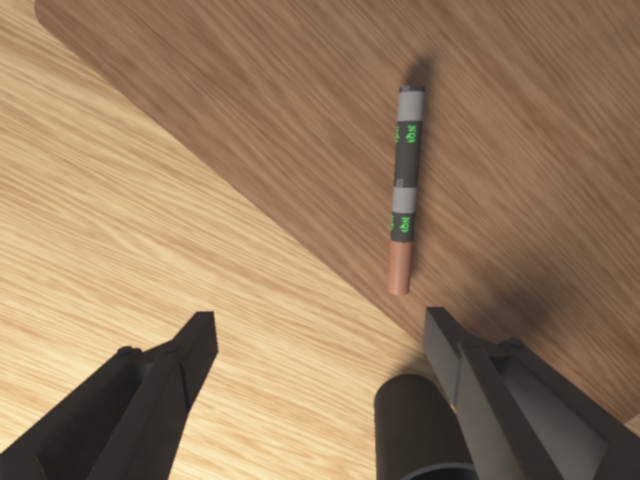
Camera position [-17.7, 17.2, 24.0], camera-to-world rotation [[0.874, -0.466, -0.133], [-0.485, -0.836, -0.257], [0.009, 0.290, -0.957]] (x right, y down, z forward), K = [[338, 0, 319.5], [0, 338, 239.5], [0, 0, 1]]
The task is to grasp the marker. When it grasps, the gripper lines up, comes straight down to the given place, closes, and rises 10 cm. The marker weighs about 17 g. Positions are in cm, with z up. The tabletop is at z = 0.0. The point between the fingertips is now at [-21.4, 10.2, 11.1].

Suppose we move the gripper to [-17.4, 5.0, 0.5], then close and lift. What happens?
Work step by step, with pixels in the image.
Open fingertips: [339, 285] and [458, 282]
Their height above the table: 0.5 cm
Way in: clear.
The fingers overlap it by 1.1 cm from their tips.
Width at the pads: 1.5 cm
Once gripped, the pads press on it head-on.
Weight: about 17 g
Center of mass: [404, 198], 6.4 cm horizontally from the middle of where it's gripped
The pads can hold that.
Answer: It's held firmly, and lifts cleanly.

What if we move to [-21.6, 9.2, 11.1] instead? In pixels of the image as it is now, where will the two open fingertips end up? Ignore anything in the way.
[225, 350] and [429, 346]

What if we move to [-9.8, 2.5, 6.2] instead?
[481, 301] and [635, 298]
